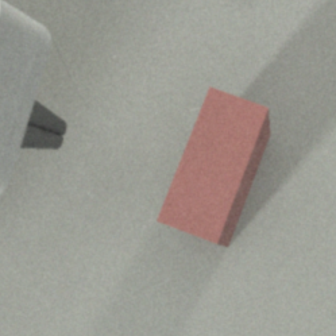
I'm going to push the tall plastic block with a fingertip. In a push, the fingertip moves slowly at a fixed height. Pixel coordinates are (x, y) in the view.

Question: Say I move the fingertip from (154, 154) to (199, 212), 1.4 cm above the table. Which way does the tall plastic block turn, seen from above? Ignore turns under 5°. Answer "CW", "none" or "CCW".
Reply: CCW
